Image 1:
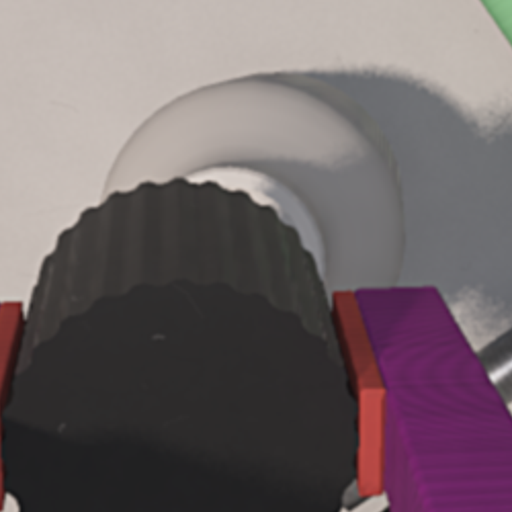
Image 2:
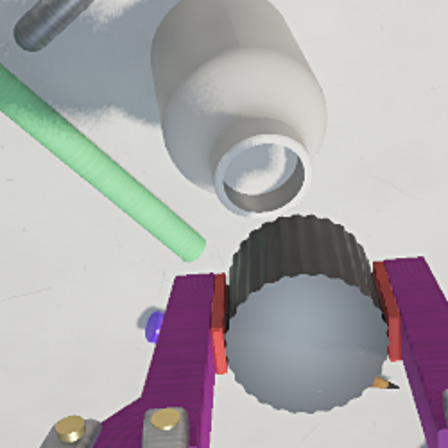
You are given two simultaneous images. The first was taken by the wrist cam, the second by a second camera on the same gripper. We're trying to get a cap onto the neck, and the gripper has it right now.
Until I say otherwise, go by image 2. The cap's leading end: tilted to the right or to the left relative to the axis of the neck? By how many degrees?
6° right
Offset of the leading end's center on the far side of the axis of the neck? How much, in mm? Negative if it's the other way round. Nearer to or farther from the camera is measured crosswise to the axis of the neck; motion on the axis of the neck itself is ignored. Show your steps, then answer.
Leading end at (299, 278), neck at (264, 179)
Gap along the axis ≈ 39.9 mm
Pushed straight on, it lands at (266, 181)
Its miss has a component of 2.9 px further from the camera
Scale that way ≈ 3.07 px/mm
Offset = 2.9 / 3.07 = 0.9 mm
=> 0.9
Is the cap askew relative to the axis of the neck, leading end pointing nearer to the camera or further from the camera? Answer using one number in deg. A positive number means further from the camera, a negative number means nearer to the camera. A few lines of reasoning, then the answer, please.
Leading end at (299, 278)
20 mm back along its center line: (304, 326)
If it were straight, that would be at (321, 341)
The difference has a component of 17.0 px nearer to the camera
At about 3.42 px/mm, that's 17.0 / 3.42 = 5.0 mm
Its tail end leans asin(5.0 / 20) = 14° that way, so its leading end points further from the camera
=> 14
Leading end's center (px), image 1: (179, 318)
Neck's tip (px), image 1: (227, 265)
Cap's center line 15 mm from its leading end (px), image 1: (180, 382)
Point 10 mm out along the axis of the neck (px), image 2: (271, 200)
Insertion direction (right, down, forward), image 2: [-0.18, -0.56, 0.81]
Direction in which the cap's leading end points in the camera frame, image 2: [0.00, -0.39, 0.92]
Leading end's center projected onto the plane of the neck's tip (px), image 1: (224, 259)
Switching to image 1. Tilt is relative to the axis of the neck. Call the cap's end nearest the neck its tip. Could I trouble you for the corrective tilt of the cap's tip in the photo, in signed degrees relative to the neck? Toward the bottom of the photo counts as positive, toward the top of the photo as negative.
+13°
